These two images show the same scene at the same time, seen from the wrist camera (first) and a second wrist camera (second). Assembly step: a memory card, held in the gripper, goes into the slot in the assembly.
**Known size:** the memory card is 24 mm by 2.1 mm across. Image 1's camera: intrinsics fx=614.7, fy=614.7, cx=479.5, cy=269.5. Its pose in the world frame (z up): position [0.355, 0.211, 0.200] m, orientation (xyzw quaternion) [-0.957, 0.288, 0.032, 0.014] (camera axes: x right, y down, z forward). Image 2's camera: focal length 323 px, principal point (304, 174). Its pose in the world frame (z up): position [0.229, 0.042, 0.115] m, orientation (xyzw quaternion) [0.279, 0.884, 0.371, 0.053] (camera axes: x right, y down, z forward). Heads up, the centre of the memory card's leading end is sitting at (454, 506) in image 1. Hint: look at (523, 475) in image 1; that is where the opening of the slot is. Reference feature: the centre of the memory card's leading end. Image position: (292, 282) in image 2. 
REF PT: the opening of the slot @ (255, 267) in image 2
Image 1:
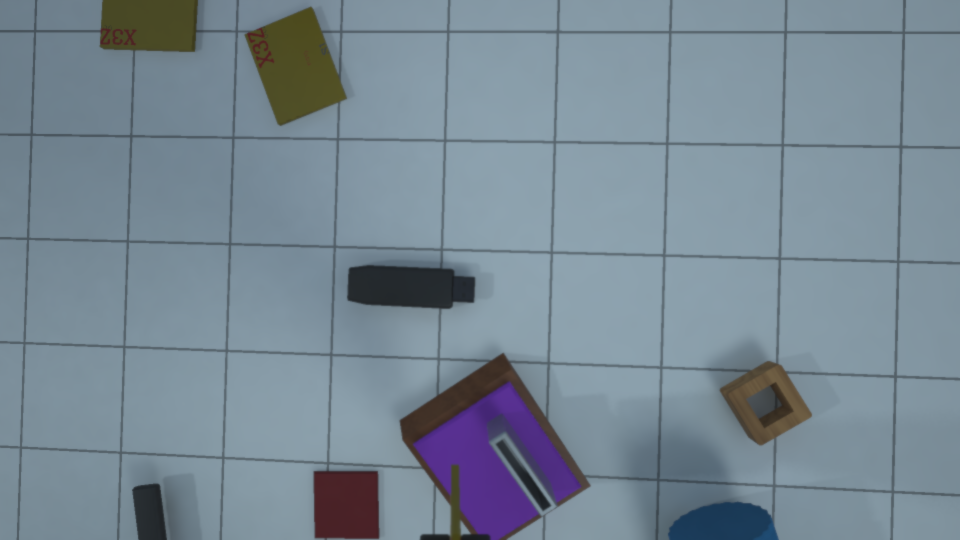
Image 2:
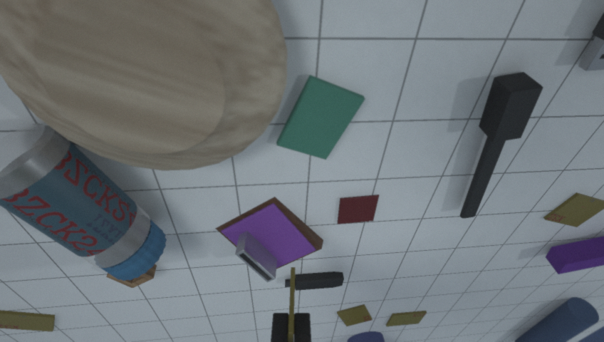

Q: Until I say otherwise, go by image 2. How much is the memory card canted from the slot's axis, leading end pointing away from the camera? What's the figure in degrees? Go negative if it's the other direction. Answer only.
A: 0
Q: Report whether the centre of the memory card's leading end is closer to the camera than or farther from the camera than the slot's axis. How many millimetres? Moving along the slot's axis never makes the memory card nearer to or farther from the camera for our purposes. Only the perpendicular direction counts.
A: 5 mm closer
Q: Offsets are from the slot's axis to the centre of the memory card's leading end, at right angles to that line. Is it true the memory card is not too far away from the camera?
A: Yes
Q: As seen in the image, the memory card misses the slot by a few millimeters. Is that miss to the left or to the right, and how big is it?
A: To the right, 19 mm
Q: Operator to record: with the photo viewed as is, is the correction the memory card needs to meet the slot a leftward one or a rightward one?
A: Leftward
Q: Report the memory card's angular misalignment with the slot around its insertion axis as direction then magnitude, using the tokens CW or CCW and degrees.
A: CW 35
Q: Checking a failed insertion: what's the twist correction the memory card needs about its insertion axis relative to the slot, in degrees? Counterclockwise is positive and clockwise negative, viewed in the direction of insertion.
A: 35°
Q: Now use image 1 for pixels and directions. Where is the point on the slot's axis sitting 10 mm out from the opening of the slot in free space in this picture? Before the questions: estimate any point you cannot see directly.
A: (527, 492)
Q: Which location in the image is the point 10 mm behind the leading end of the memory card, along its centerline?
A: (454, 527)
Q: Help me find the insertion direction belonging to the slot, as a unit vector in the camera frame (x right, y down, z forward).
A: [-0.04, -0.15, 0.99]
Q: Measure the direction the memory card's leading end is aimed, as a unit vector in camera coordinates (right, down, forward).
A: [-0.04, -0.14, 0.99]
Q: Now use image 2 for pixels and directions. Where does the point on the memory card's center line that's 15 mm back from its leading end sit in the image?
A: (291, 310)
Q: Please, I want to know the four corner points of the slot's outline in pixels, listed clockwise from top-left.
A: (238, 255), (243, 252), (272, 278), (267, 280)
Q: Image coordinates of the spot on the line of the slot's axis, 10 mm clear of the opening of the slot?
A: (253, 283)
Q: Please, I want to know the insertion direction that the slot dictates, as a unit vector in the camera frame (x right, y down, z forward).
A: [-0.01, -0.57, 0.82]
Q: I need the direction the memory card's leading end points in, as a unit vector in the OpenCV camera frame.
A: [0.00, -0.57, 0.82]
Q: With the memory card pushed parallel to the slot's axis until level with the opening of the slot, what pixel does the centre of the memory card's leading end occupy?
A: (293, 263)
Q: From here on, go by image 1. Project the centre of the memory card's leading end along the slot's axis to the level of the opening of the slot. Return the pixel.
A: (454, 485)
